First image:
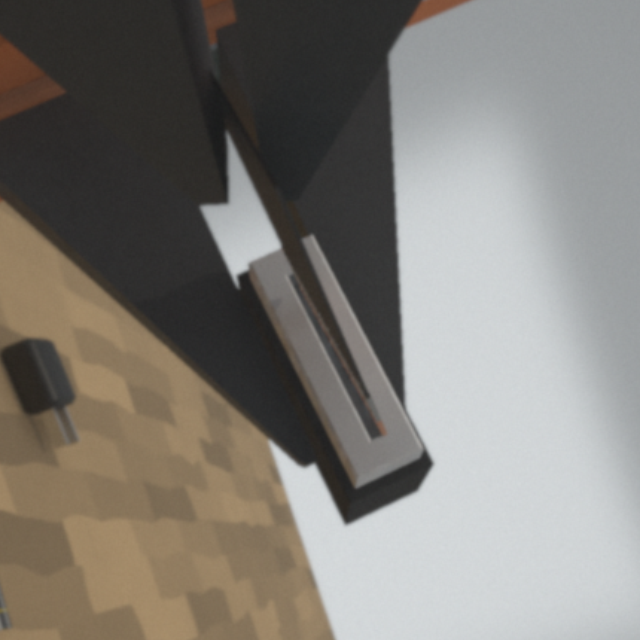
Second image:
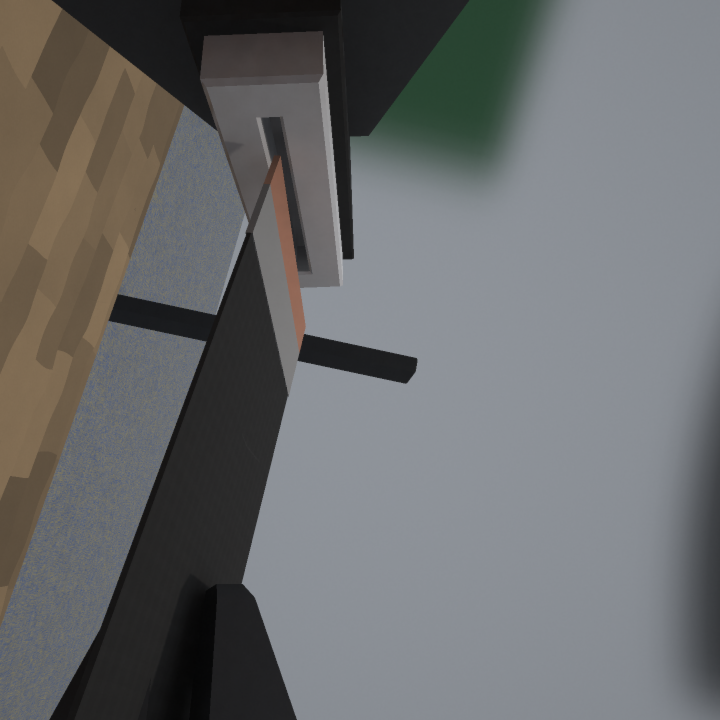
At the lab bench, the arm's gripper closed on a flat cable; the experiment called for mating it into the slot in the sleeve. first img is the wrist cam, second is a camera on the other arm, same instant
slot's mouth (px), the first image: (334, 353)
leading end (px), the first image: (343, 360)
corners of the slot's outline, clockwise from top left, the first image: (287, 275), (298, 270), (382, 434), (371, 439)
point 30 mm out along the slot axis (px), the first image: (340, 236)
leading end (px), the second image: (292, 254)
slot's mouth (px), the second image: (290, 211)
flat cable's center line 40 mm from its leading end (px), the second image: (163, 698)
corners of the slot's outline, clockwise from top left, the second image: (260, 120), (279, 119), (309, 273), (297, 273)
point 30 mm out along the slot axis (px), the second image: (285, 513)
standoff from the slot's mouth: 3.6 mm
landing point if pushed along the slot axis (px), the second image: (292, 226)
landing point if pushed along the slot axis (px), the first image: (342, 370)

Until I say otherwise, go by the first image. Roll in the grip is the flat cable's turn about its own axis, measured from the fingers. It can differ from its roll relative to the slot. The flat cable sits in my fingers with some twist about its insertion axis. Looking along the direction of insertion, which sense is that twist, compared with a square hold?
Counterclockwise

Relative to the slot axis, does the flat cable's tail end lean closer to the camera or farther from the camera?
farther

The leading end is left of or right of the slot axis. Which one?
right

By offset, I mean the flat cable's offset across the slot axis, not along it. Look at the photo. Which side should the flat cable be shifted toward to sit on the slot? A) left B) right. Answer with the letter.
A

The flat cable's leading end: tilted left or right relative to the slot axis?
right

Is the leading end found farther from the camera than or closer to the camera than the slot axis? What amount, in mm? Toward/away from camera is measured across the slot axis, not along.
closer, 2.1 mm

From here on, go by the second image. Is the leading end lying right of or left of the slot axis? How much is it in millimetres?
right, 0.3 mm
